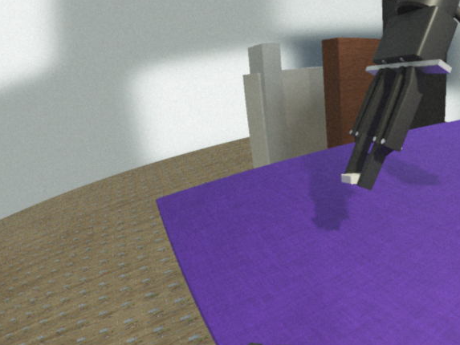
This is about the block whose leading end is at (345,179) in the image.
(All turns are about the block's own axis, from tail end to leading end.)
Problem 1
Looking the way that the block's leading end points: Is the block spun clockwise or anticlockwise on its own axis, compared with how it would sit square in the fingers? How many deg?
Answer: 11° clockwise
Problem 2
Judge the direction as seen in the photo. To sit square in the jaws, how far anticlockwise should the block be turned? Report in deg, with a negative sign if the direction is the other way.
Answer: -11
